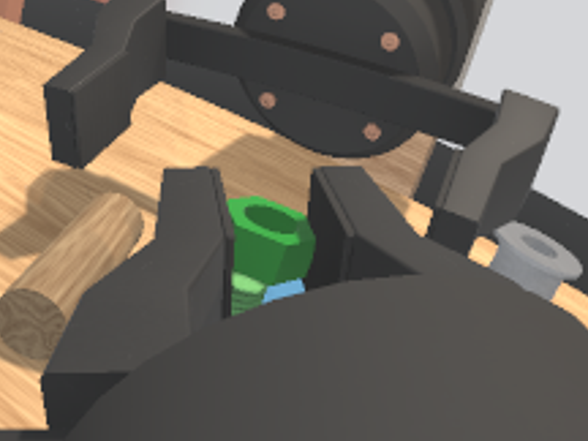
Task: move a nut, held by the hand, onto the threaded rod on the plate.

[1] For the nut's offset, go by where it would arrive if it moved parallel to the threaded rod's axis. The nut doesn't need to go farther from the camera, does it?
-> Yes, it does.

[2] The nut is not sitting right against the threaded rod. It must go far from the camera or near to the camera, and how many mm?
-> Far from the camera, by 2.3 mm.

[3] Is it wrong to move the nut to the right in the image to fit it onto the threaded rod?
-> Yes

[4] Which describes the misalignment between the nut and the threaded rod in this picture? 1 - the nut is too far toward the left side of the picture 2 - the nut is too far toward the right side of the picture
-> 2
